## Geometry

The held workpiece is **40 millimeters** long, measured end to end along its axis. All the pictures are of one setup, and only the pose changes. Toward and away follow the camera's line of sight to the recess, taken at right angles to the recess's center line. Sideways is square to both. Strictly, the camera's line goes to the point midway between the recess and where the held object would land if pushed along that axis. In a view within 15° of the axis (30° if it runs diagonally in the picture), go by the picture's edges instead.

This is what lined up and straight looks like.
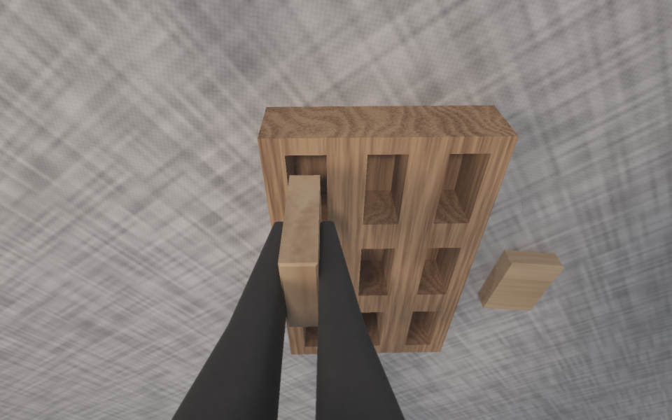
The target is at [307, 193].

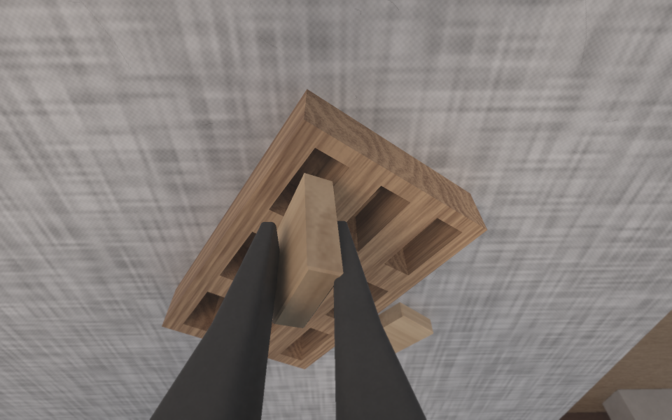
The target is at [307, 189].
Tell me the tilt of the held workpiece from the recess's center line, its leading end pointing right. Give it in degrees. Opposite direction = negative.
-4
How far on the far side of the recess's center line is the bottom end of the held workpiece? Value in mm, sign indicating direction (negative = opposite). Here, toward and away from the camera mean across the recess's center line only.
+2.0
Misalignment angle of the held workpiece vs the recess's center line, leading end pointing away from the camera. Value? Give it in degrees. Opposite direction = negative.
-2
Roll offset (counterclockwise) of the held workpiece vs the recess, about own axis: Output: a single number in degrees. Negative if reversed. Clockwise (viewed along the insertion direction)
+11
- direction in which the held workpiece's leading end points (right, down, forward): [-0.08, -0.68, 0.73]
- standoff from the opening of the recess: 7.1 mm

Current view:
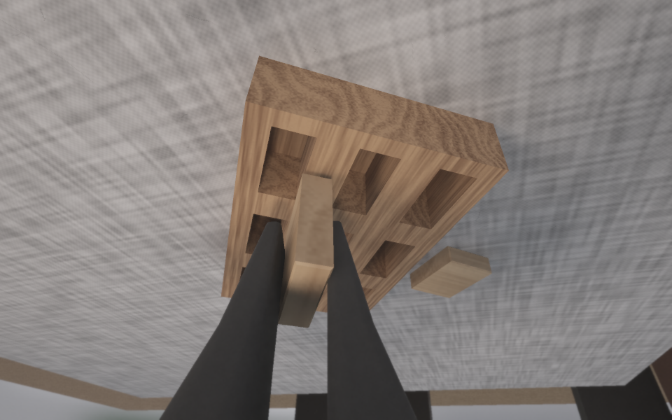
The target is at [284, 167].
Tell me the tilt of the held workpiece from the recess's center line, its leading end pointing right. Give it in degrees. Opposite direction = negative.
-1
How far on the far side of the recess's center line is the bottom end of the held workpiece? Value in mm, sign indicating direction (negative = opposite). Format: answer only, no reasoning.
+11.1
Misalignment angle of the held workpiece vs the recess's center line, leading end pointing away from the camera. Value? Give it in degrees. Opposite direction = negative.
+12
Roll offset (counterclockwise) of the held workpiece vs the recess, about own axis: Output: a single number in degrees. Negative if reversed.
+1
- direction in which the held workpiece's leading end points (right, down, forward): [-0.02, -0.65, 0.76]
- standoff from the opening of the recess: 7.2 mm

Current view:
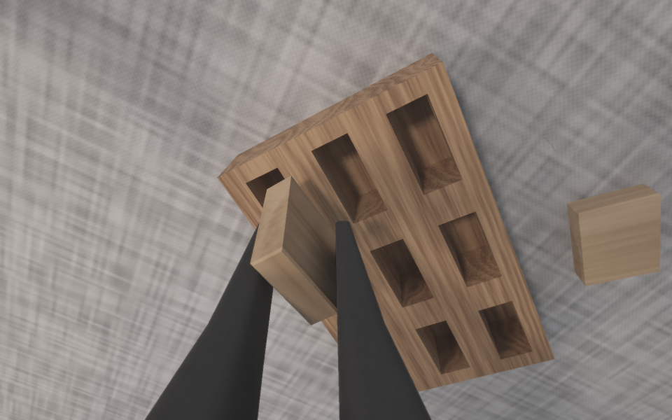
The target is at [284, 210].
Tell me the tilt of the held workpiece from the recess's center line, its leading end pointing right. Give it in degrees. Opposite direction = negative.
-9
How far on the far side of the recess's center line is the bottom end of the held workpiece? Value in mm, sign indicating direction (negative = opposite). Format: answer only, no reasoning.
-7.3
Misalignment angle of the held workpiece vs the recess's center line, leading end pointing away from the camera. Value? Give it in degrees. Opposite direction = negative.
-1
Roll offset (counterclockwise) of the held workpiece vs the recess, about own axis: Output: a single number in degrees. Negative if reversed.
+3
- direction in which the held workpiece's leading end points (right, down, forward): [-0.04, -0.55, 0.84]
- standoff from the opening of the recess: 7.6 mm

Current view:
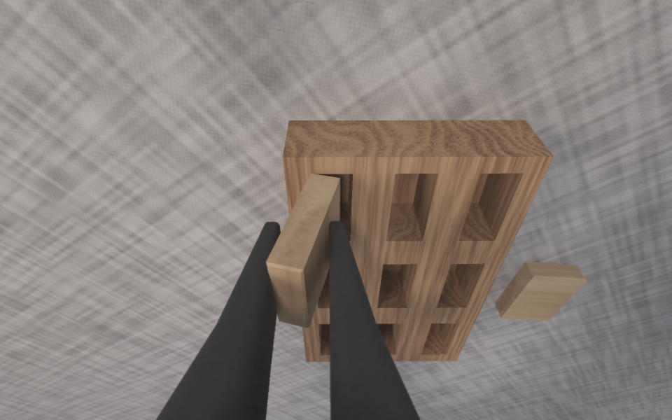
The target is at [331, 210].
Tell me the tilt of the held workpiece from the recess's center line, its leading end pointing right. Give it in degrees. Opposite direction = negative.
+15
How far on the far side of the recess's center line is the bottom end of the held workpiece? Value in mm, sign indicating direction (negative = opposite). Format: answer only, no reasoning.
-3.3
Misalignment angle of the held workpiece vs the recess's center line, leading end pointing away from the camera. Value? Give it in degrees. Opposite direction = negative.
-1
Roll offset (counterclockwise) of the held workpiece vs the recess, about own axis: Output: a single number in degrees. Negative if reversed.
0
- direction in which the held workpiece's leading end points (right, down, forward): [0.25, -0.67, 0.70]
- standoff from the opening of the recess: 1.5 mm
